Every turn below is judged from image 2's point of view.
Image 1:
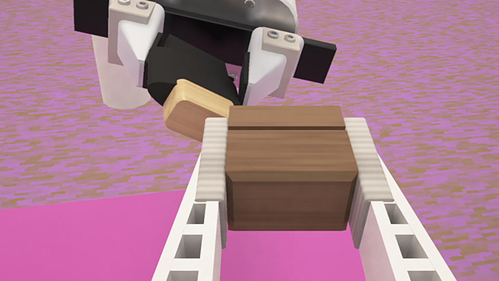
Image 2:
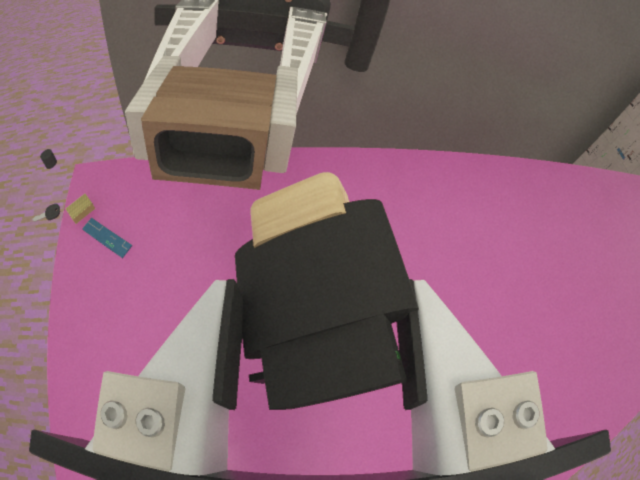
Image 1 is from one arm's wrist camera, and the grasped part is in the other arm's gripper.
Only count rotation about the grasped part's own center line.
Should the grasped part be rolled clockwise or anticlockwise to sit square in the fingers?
clockwise

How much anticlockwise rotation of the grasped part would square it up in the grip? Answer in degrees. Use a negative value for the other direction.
-21
